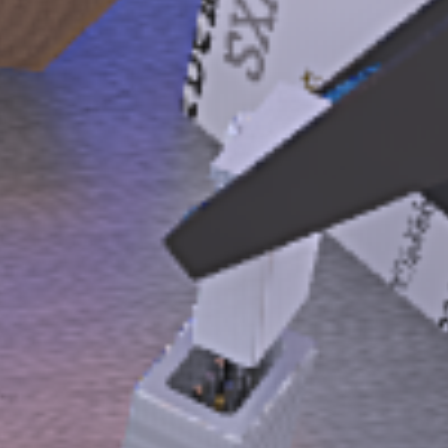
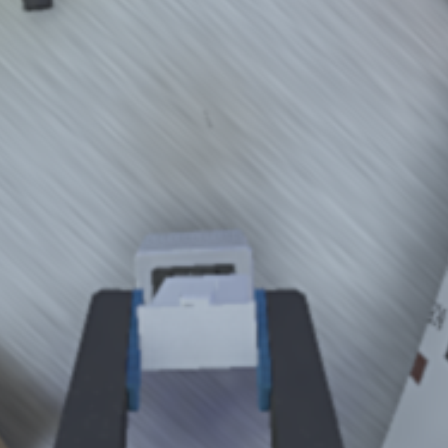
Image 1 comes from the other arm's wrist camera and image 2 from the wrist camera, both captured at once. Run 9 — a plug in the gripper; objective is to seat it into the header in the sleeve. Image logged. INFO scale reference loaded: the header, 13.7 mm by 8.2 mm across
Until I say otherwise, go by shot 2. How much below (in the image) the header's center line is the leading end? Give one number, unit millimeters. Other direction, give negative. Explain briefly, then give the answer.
Leading end at (208, 299), header at (195, 290)
Gap along the axis ≈ 5.5 mm
Pushed straight in, it lands at (208, 293)
Its miss has a component of 2.5 px toward the bottom of the picture
Scale that way ≈ 6.16 px/mm
Offset = 2.5 / 6.16 = 0.4 mm
Final answer: 0.4
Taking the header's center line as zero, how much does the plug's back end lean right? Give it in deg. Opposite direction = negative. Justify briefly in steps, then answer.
Leading end at (208, 299)
20 mm back along its center line: (200, 326)
If it were straight, that would be at (210, 328)
The difference has a component of 9.3 px left
At about 7.64 px/mm, that's 9.3 / 7.64 = 1.2 mm
Its back end leans asin(1.2 / 20) = 3° that way, so its leading end points right
Final answer: -3
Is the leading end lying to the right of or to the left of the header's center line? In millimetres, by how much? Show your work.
Leading end at (208, 299), header at (195, 290)
Gap along the axis ≈ 5.5 mm
Pushed straight in, it lands at (208, 293)
Its miss has a component of 12.9 px right
Scale that way ≈ 6.3 px/mm
Offset = 12.9 / 6.3 = 2.0 mm
Final answer: 2.0 mm right
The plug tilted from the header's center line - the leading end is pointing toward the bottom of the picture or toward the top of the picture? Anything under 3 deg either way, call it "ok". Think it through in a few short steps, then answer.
Leading end at (208, 299)
20 mm back along its center line: (200, 326)
If it were straight, that would be at (210, 328)
The difference has a component of 1.6 px toward the top of the picture
At about 7.38 px/mm, that's 1.6 / 7.38 = 0.2 mm
Its back end leans asin(0.2 / 20) = 1° that way, so its leading end points toward the bottom of the picture
Final answer: ok
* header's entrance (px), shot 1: (227, 364)
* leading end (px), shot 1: (248, 319)
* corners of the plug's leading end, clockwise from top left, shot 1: (246, 268), (309, 296), (251, 372), (187, 342)
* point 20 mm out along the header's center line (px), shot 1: (258, 228)
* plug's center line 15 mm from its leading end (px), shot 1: (267, 220)
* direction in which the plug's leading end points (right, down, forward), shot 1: [0.04, 0.66, 0.75]
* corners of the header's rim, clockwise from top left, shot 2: (150, 267), (237, 262), (239, 313), (153, 318)
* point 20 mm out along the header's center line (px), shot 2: (194, 316)
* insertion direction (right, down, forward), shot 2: [0.00, 0.02, 1.00]
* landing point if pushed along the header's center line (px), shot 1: (240, 355)
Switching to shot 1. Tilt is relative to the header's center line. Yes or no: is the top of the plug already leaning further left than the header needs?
yes
